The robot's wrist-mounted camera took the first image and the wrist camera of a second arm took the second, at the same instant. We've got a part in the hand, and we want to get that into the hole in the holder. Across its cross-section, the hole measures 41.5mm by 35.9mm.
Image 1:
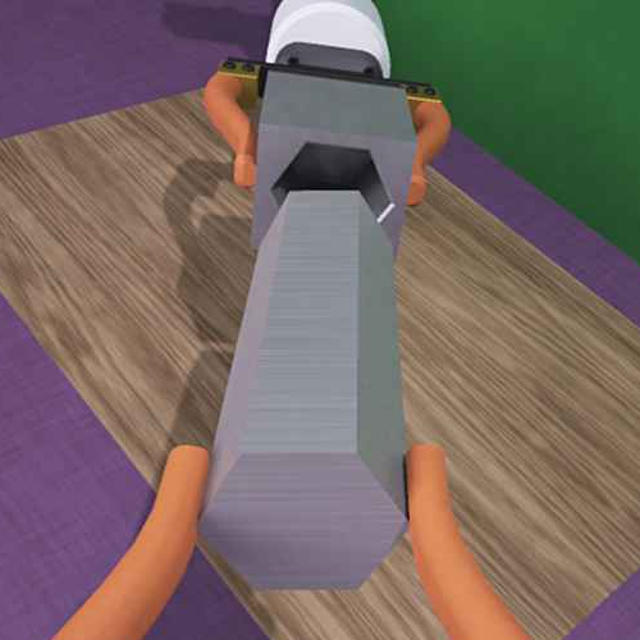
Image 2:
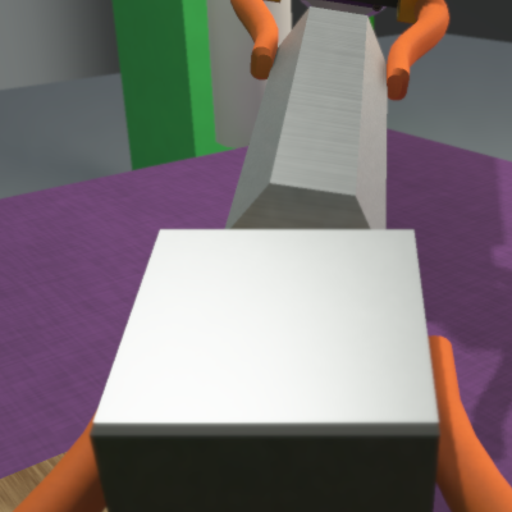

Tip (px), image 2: [304, 249]
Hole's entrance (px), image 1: [331, 197]
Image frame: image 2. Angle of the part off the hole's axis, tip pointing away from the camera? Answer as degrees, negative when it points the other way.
2
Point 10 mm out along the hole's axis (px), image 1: [331, 210]
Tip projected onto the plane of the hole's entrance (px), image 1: [325, 202]
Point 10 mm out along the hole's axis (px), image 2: [293, 291]
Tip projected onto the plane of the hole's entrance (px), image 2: [298, 325]
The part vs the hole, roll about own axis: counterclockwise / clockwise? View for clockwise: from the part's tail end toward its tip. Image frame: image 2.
Counterclockwise
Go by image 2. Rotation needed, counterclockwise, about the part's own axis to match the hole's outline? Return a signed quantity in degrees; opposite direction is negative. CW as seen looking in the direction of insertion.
-8
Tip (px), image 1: [326, 245]
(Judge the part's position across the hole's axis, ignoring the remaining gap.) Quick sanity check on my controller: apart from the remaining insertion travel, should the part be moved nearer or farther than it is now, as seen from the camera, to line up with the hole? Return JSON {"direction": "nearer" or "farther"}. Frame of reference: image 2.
{"direction": "nearer"}
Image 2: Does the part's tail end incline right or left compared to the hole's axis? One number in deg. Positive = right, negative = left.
2
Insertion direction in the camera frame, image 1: [-0.05, -0.58, 0.81]
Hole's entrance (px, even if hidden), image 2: [291, 318]
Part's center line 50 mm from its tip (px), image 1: [319, 329]
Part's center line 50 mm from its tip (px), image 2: [318, 152]
